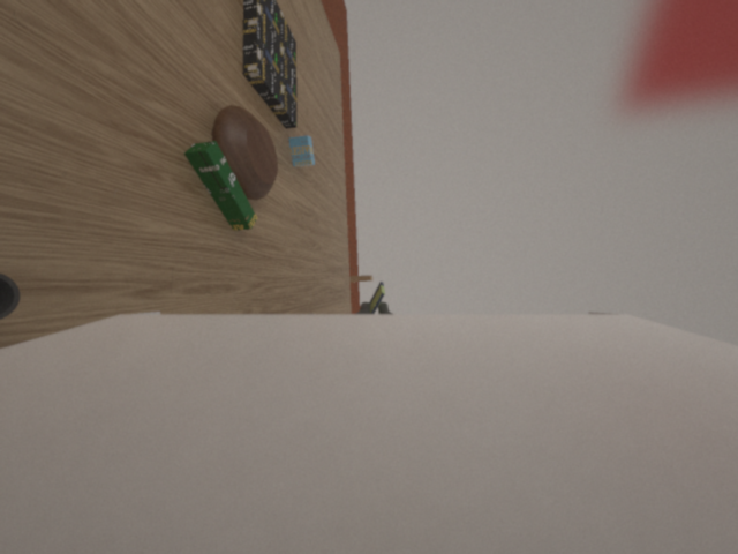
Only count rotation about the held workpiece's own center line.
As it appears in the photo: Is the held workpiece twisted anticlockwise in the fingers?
No
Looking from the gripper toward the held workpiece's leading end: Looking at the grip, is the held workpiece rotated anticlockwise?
No
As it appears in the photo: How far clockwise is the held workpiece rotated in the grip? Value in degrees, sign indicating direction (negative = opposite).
27
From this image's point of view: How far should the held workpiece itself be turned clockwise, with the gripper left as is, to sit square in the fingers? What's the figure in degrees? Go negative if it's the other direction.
-27
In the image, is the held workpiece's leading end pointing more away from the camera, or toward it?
Away
